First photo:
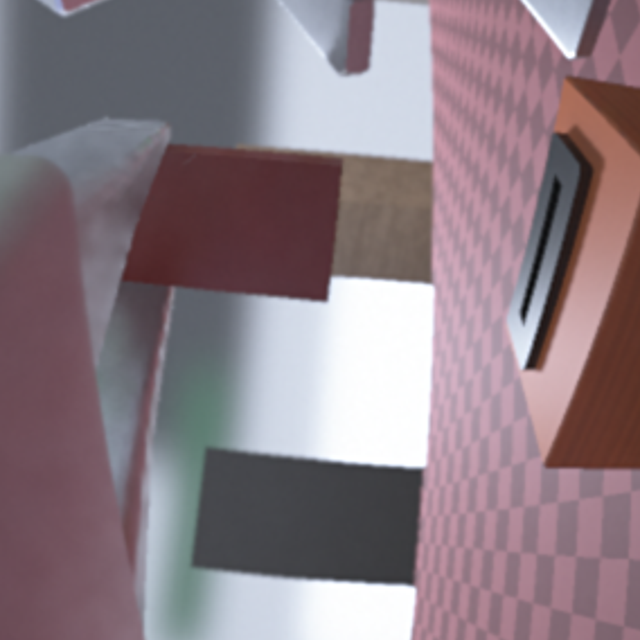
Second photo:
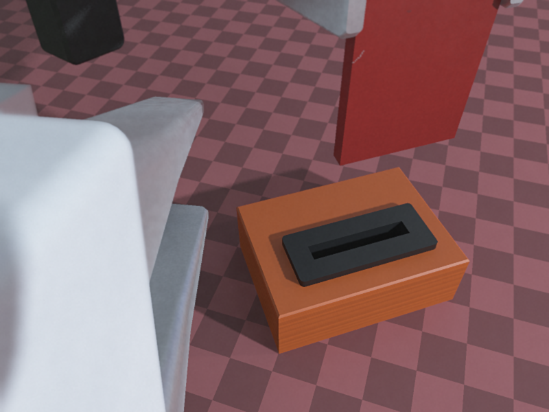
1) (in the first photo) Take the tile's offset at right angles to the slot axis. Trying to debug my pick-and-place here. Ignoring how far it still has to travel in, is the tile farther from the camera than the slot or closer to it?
Farther
